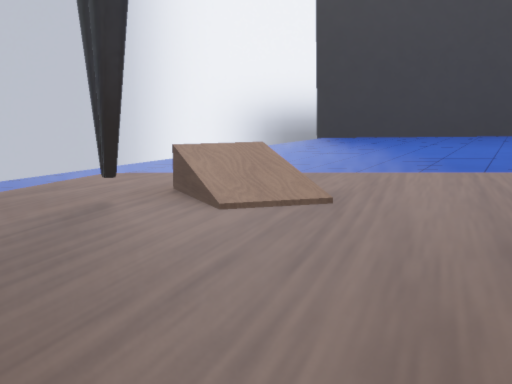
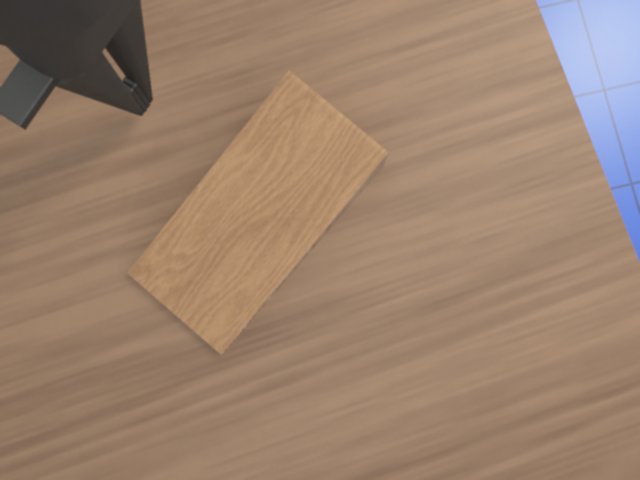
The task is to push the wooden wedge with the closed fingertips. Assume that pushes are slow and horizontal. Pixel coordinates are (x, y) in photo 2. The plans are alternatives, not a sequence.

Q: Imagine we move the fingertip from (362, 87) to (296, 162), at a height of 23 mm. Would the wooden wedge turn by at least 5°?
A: No.

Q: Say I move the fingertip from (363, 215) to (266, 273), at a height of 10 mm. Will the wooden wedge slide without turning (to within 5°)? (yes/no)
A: no

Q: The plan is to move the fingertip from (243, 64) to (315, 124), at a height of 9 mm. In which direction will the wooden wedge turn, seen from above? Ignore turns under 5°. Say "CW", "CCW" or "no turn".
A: CW

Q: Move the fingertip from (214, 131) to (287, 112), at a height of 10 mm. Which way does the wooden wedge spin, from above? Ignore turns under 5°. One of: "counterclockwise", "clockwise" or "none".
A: clockwise

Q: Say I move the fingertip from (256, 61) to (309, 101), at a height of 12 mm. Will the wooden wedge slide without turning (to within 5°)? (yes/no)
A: no

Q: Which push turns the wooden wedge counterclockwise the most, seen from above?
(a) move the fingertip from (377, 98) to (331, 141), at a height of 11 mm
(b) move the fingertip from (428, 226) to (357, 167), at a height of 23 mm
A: (b)

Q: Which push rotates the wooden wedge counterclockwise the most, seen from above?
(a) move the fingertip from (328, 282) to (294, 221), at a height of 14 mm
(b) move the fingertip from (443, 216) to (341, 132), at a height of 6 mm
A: (b)
